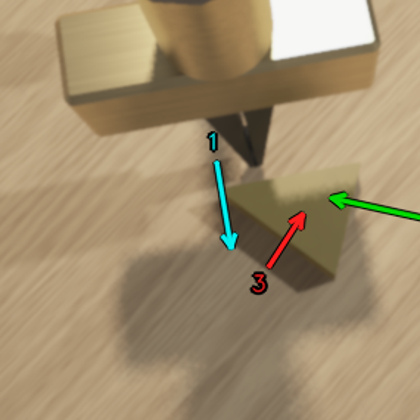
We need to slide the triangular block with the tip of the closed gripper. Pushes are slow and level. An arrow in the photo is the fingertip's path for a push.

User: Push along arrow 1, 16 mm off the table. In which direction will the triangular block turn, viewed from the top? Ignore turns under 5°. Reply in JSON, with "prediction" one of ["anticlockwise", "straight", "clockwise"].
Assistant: {"prediction": "anticlockwise"}
